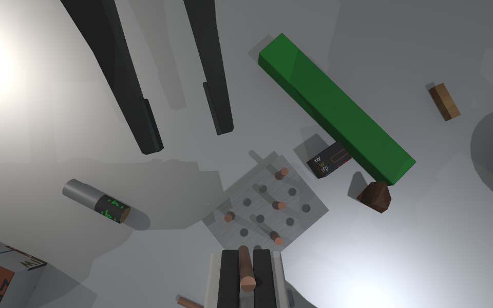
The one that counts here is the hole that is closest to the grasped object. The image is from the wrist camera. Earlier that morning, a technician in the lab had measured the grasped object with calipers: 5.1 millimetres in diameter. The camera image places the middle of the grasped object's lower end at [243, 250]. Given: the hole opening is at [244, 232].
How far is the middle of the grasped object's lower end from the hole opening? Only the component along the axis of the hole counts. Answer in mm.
Hard to tell when looking along the axis: roughly 78 to 102 mm. A side view would help.

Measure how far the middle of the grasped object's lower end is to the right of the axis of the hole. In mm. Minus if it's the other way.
0.0

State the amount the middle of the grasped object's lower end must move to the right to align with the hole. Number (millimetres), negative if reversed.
0.0
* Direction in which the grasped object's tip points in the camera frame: [-0.05, 0.07, 1.00]
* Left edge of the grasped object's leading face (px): [237, 250]

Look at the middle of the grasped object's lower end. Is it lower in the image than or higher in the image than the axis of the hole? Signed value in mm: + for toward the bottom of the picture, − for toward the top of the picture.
0.6

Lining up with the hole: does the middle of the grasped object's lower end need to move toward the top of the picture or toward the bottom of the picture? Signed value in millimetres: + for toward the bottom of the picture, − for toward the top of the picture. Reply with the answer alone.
-0.6

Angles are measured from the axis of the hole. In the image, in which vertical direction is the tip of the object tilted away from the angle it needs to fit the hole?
Up

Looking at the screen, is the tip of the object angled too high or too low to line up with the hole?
Too high
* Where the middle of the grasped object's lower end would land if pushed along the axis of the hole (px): [244, 233]

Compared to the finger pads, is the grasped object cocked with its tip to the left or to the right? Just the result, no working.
Left
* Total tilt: 5°
